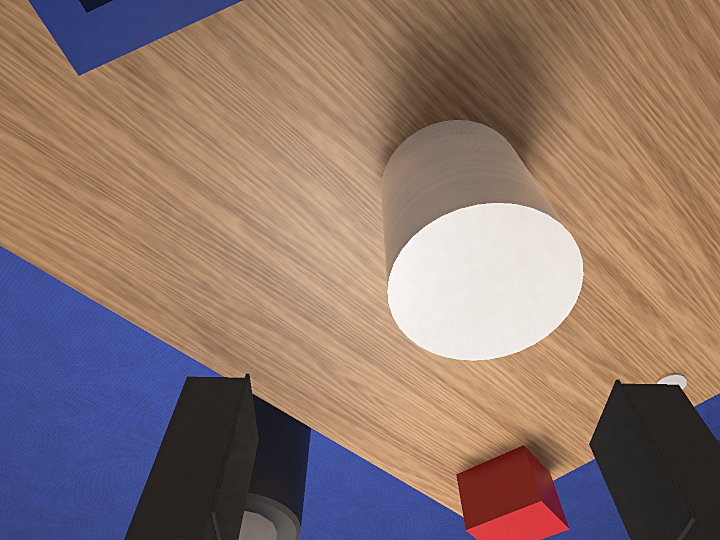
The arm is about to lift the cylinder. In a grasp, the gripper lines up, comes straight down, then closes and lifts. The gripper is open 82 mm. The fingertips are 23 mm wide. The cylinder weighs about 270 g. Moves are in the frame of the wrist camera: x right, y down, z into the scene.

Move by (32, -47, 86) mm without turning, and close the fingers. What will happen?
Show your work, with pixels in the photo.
Open fingertips: (378, 233) and (582, 237)
Their height above the table: 49 mm
Way in: clear.
The fingers overlap it by 34 mm from their tips.
Width at the pads: 67 mm
Once gripped, the pads press on it head-on.
Weight: about 270 g
Center of mass: (464, 231), 3 mm horizontally from the middle of where it's gripped
The pads can hold that.
Answer: It's held firmly, and lifts cleanly.
